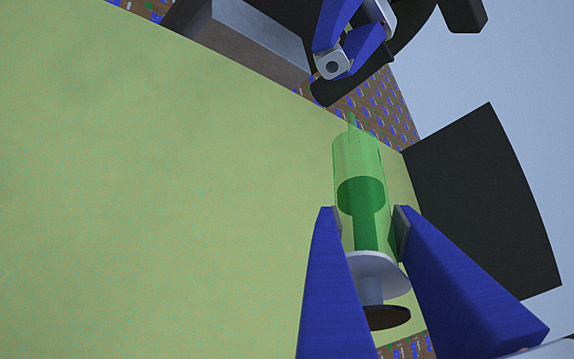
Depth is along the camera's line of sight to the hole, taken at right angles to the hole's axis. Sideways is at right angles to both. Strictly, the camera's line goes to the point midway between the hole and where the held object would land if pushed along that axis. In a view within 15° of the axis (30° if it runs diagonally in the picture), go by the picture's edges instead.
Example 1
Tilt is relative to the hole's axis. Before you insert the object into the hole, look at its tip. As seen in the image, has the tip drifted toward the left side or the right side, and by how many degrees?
The right side, 7.5 degrees
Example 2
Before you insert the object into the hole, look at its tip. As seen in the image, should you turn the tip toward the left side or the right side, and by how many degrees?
The left side, 7.5 degrees
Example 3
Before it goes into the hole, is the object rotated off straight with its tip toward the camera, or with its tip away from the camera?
It's rotated with its tip toward the camera.
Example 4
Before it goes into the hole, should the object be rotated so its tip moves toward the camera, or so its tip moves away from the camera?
It should be rotated so its tip moves away from the camera.
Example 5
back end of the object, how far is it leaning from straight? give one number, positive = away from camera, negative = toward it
+7.3°
